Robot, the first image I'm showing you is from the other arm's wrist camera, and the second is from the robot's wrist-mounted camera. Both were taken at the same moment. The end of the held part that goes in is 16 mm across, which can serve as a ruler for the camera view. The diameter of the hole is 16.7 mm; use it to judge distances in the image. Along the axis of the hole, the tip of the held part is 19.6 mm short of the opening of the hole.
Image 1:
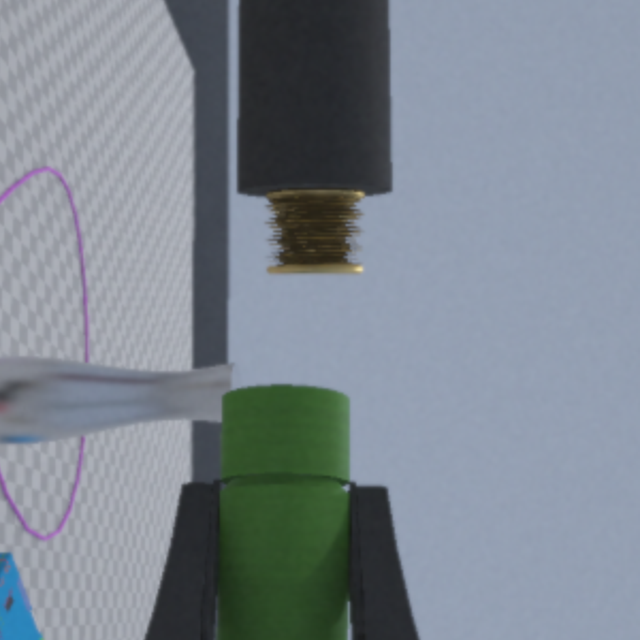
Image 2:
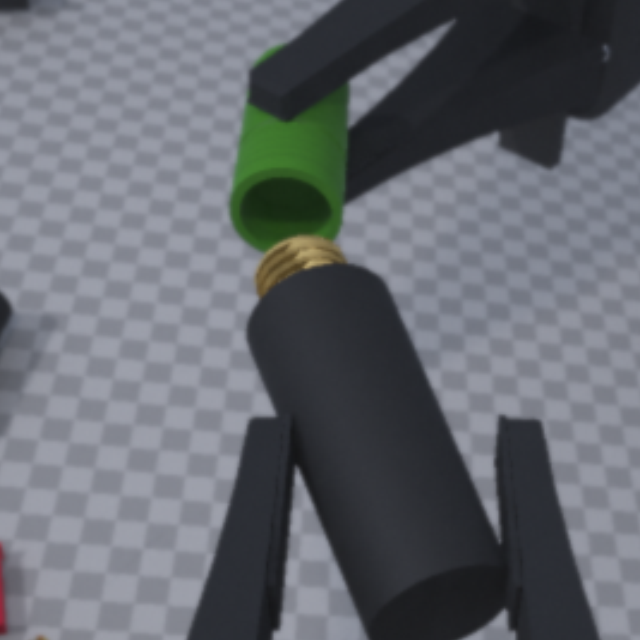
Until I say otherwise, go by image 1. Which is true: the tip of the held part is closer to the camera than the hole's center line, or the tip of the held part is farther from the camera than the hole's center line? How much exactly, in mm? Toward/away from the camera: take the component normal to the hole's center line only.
closer, 3.7 mm
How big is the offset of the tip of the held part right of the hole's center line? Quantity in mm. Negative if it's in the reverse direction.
4.3
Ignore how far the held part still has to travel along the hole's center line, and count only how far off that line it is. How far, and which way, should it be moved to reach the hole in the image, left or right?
4.3 mm left
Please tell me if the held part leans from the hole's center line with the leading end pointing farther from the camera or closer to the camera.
farther
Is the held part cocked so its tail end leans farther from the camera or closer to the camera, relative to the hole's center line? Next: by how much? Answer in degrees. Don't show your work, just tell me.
closer, 19 degrees
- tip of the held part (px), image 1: [314, 273]
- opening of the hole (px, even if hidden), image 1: [286, 399]
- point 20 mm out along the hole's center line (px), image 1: [287, 279]
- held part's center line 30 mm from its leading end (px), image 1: [314, 70]
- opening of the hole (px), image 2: [286, 214]
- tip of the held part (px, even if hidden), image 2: [298, 270]
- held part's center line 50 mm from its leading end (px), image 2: [398, 506]
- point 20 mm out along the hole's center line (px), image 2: [278, 291]
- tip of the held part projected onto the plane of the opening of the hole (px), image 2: [305, 195]
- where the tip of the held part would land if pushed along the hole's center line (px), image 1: [313, 394]
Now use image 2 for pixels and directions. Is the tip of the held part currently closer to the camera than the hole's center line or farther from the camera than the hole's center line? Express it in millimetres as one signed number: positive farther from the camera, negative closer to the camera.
-4.8
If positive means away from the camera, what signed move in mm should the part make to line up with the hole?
+4.8 mm
